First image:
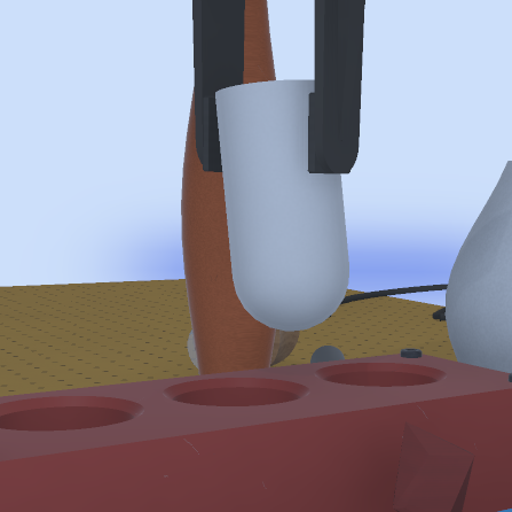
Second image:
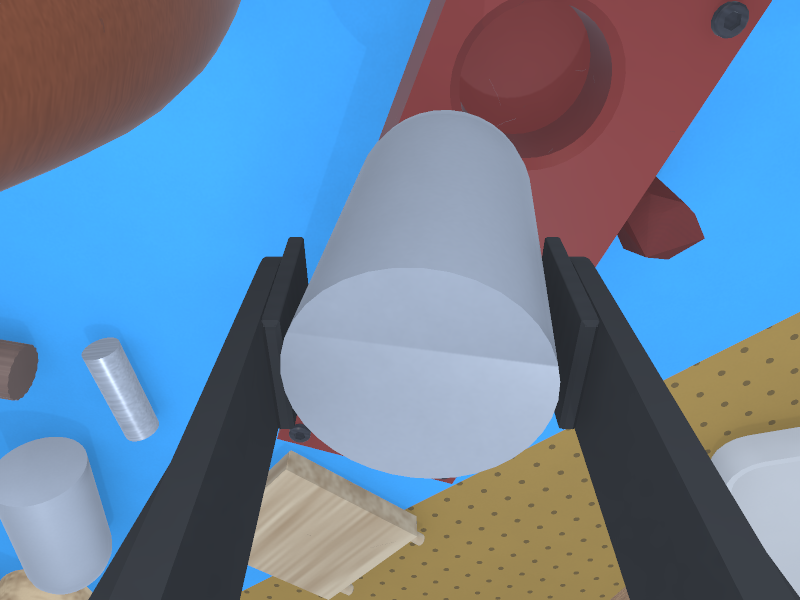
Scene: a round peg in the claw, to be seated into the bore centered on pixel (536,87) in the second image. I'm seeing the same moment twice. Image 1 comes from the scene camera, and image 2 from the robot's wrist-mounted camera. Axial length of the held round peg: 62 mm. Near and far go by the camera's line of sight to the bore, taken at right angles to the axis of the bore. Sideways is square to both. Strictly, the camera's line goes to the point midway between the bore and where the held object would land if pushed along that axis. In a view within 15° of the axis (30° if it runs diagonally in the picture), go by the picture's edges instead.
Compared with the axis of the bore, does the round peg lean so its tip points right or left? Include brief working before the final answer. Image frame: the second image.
Tip at [447, 168]
50 mm back along its center line: [425, 322]
If it were straight, that would be at [474, 320]
The difference has a component of 44.9 px left
At about 8.01 px/mm, that's 44.9 / 8.01 = 5.6 mm
Its rear end leans asin(5.6 / 50) = 6° that way, so its tip points right
Answer: Right

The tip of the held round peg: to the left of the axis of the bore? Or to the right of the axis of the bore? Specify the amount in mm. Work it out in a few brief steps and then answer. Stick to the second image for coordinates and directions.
Tip at [447, 168], bore at [536, 87]
Gap along the axis ≈ 11.3 mm
Pushed straight in, it lands at [443, 148]
Its miss has a component of 109.6 px left
Scale that way ≈ 5.1 px/mm
Offset = 109.6 / 5.1 = 21.5 mm
Answer: Left, 21.5 mm

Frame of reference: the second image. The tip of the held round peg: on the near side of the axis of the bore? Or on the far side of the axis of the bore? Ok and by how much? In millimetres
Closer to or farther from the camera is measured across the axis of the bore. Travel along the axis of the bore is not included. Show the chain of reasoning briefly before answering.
The second image: tip at [447, 168], bore at [536, 87]
The first image: tip at [296, 329], bore at [380, 373]
Let g be the gap along the axis, d the offset away from the second image's camera, and s the offset to the right in the second image
s ≈ -21.5 mm
In the second image it looks 0.9 mm out along the axis: 0.32 g + 0.91 d + 0.25 s = 0.9
In the first image it looks 10.9 mm out along the axis: 0.98 g - 0.18 d - 0.02 s = 10.9
Solving: g = 11.2 mm, d = 2.9 mm
Answer: Far side, 2.9 mm
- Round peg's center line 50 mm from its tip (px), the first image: [278, 134]
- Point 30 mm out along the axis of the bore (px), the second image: [574, 137]
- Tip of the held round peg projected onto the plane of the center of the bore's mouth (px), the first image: [296, 373]

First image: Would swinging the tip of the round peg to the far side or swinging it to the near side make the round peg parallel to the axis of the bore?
Far side

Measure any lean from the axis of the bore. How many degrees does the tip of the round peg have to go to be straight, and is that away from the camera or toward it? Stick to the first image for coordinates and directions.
3°, away from the camera
